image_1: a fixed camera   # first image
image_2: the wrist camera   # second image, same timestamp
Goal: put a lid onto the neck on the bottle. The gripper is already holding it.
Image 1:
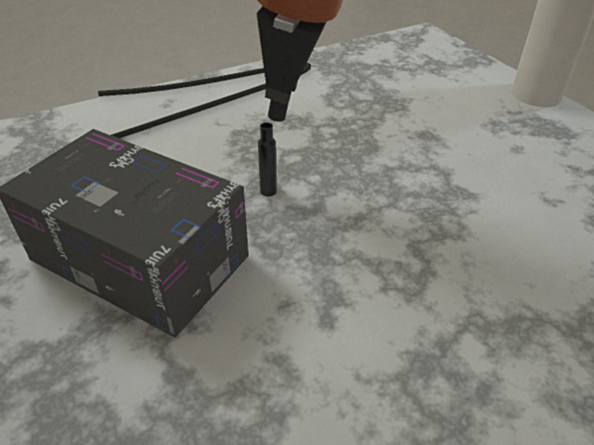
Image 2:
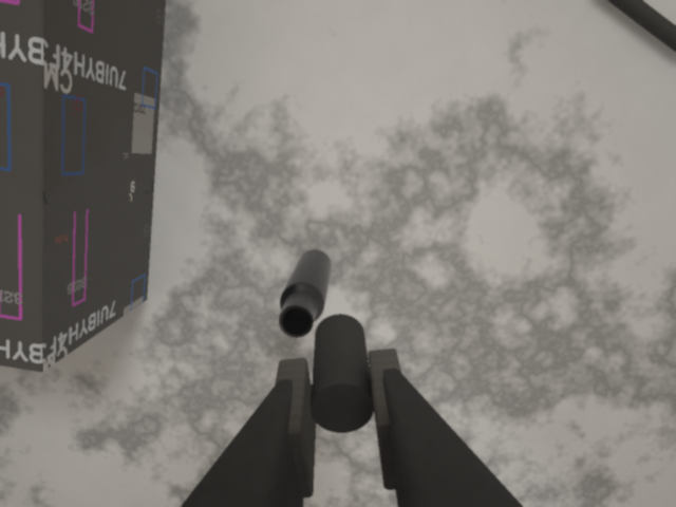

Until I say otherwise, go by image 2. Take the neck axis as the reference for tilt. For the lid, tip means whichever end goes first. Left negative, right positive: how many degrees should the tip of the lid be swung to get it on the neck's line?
5°
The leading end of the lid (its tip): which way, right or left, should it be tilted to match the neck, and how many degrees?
Right, 5°
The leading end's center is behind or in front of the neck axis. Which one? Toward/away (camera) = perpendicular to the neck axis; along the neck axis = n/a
Behind
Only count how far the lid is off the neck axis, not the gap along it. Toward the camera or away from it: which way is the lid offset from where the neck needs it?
Away
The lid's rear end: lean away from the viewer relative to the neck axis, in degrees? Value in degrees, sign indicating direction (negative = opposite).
10
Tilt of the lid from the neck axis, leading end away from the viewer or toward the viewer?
Toward
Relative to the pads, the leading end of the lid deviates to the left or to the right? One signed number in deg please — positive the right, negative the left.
0
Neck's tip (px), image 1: (266, 125)
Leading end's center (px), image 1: (276, 116)
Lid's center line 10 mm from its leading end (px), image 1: (278, 106)
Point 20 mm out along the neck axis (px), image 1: (265, 104)
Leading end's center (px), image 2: (339, 334)
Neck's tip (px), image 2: (296, 321)
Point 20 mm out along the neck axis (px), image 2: (286, 350)
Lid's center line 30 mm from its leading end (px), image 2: (342, 405)
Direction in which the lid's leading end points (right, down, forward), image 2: [-0.02, -0.39, 0.92]
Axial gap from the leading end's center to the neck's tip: 2 mm
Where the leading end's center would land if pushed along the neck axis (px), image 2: (339, 332)
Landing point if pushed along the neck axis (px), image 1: (276, 118)
